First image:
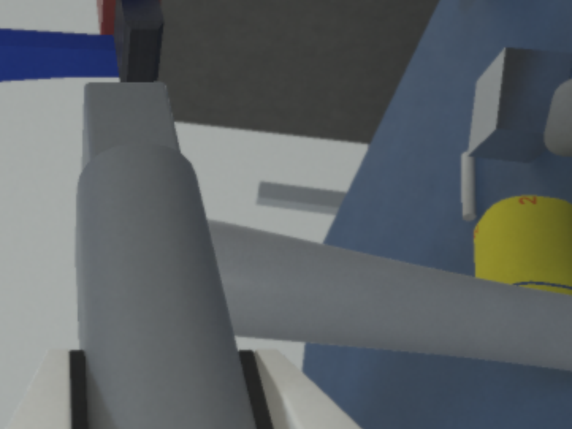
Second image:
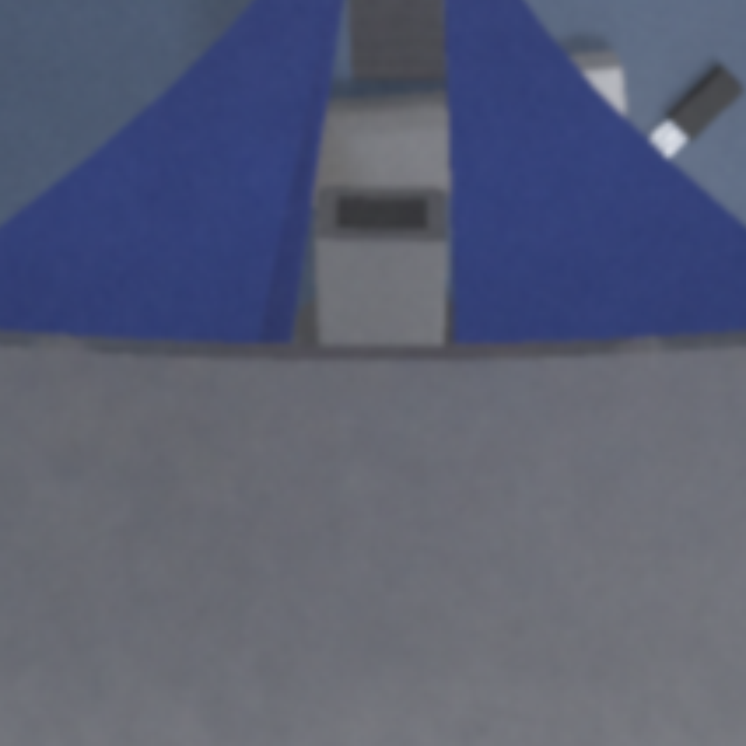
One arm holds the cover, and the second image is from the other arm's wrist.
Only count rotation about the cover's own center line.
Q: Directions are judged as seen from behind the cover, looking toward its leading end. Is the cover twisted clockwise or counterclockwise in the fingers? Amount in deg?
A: 0 degrees
